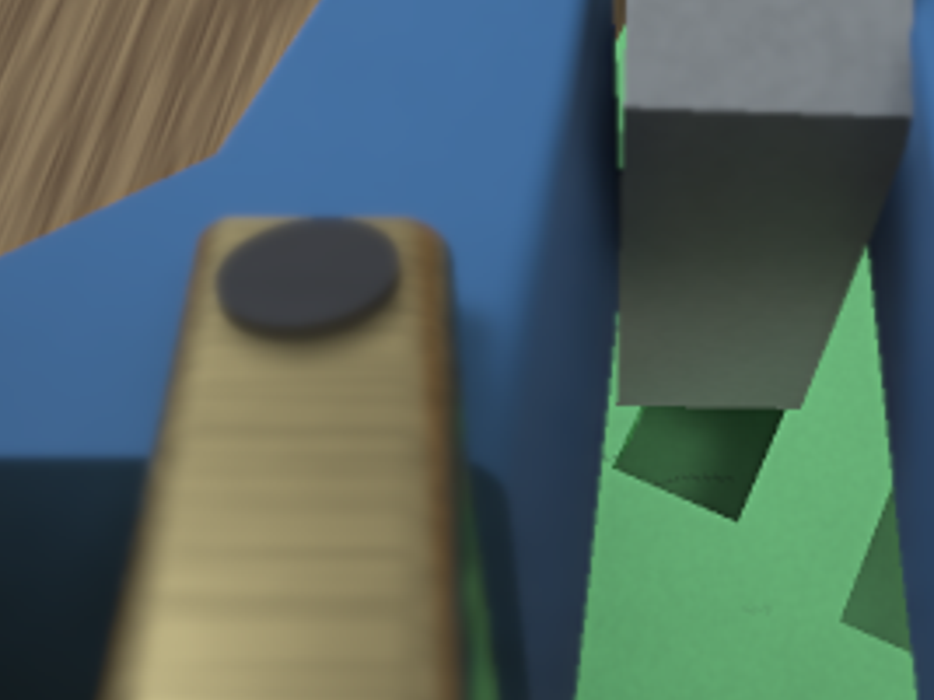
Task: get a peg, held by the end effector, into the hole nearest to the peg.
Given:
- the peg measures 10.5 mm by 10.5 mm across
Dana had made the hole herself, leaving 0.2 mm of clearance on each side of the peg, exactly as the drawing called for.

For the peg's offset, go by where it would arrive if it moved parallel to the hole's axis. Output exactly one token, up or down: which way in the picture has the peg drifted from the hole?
down
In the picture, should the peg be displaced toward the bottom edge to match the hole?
No
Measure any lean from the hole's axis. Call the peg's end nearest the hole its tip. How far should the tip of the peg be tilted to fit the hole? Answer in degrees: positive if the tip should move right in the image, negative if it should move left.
+2°
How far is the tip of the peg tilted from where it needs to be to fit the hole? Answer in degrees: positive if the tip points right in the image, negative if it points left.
-2°
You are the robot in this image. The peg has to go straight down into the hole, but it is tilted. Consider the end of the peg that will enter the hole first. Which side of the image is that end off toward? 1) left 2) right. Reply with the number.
1
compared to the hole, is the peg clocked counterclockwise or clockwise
counterclockwise
